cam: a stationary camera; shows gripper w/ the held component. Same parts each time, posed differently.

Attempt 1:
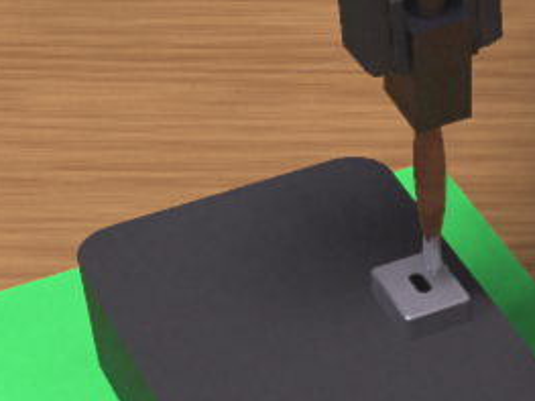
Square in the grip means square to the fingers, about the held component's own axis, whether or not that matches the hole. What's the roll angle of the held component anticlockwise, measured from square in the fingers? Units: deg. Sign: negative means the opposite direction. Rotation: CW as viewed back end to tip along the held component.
0
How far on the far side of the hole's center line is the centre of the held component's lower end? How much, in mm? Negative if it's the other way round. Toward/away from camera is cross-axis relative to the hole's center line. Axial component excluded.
1.1
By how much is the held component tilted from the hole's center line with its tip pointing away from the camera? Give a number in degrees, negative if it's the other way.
4
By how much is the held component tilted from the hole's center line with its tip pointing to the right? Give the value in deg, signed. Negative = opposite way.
-1
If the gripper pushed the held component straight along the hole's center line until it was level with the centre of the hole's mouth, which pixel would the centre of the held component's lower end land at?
(433, 278)
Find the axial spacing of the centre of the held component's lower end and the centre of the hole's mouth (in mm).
2.1

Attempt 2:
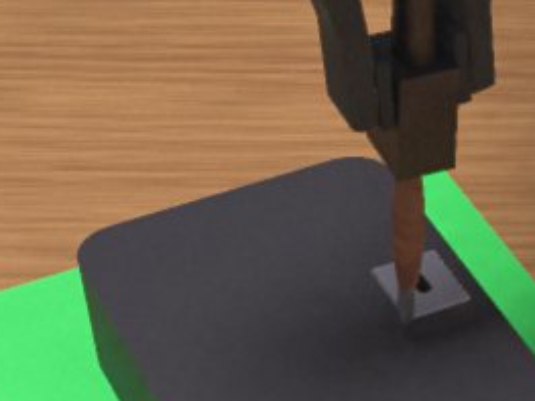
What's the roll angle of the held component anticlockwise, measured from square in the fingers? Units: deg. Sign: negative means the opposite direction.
-1
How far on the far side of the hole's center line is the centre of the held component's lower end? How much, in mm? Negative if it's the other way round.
-11.4
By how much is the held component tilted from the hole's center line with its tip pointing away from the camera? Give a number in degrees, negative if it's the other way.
2
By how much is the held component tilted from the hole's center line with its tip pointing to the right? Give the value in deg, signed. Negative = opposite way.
-5
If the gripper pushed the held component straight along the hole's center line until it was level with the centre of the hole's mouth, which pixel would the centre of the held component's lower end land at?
(405, 323)
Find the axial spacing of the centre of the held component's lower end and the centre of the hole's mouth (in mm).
0.2

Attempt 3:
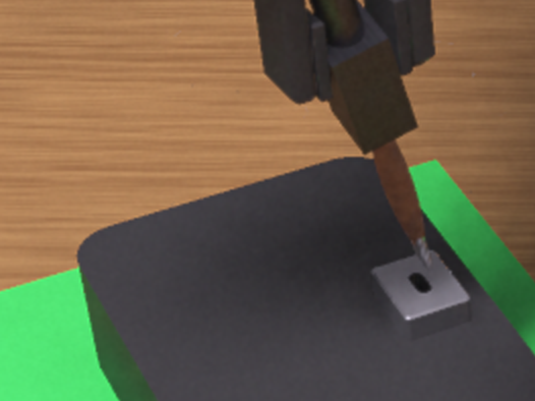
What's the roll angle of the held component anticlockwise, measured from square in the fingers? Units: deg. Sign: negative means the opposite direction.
-3
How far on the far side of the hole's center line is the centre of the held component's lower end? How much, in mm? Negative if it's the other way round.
2.6
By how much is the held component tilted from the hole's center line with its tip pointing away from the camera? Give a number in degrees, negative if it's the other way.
8
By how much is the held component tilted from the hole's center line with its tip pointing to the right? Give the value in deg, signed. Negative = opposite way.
11
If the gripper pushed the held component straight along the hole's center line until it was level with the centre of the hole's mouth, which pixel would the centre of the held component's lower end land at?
(428, 273)
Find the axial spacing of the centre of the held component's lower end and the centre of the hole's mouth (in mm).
1.4

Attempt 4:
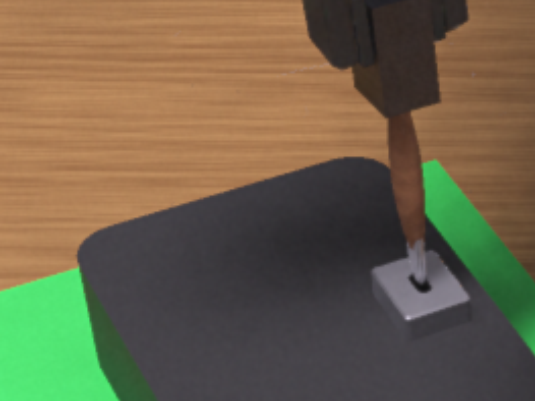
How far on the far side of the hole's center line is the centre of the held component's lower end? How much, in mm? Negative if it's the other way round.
-0.1
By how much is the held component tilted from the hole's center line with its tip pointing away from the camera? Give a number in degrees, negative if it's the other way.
-7
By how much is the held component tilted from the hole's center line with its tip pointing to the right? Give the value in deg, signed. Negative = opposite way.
3
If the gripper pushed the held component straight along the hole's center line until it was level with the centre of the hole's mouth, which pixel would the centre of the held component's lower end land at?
(420, 283)
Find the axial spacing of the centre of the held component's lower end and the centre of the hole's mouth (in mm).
0.5

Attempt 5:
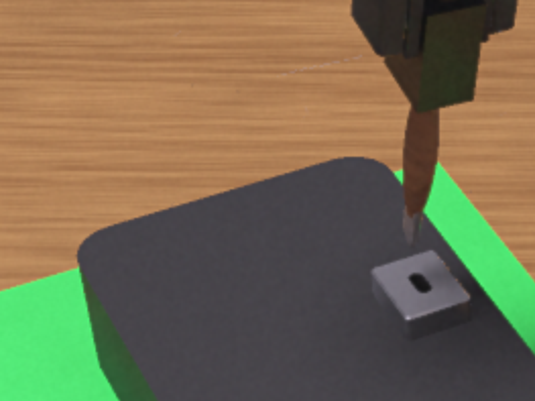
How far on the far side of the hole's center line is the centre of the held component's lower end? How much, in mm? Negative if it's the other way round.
-0.2
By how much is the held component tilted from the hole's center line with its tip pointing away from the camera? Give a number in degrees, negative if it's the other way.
7
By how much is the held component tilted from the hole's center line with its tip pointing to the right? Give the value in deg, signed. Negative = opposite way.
-8
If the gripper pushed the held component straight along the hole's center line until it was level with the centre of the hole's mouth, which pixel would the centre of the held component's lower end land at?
(413, 284)
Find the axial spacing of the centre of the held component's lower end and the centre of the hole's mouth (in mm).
9.5

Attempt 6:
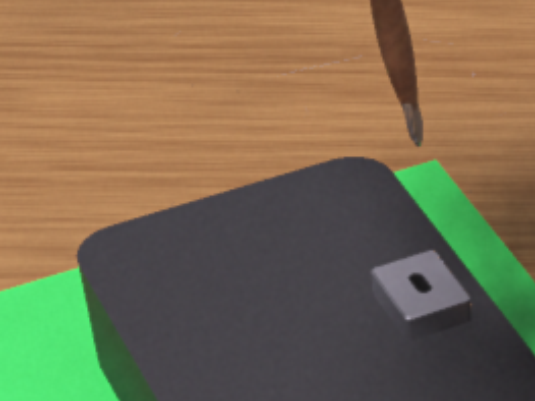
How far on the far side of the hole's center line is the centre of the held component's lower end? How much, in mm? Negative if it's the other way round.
2.6
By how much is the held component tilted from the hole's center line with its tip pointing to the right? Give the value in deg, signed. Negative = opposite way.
8
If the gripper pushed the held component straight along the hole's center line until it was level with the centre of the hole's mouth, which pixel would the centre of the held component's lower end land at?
(428, 273)
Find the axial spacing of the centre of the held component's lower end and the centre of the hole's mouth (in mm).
29.4

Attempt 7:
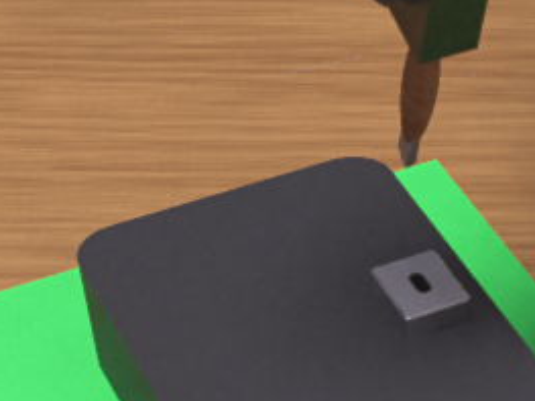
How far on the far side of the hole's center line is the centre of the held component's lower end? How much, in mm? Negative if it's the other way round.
-0.4
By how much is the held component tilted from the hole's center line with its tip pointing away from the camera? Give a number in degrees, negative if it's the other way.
19
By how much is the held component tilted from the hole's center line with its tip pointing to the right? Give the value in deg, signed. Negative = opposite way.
-9
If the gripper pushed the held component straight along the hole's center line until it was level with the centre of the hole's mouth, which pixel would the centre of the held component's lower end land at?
(413, 284)
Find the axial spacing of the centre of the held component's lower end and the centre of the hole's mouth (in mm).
27.5

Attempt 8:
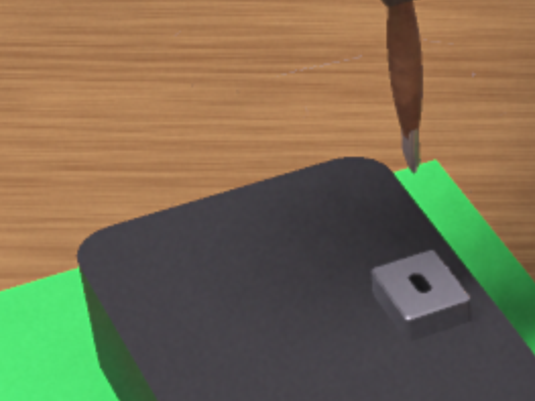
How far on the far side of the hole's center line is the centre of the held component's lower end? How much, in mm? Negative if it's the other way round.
0.0
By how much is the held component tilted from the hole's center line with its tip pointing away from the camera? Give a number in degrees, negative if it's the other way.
0
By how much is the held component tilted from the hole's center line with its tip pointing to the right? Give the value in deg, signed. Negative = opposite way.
0
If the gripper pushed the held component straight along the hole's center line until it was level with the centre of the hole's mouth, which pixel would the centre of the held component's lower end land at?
(420, 282)
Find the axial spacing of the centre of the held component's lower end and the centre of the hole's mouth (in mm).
25.6
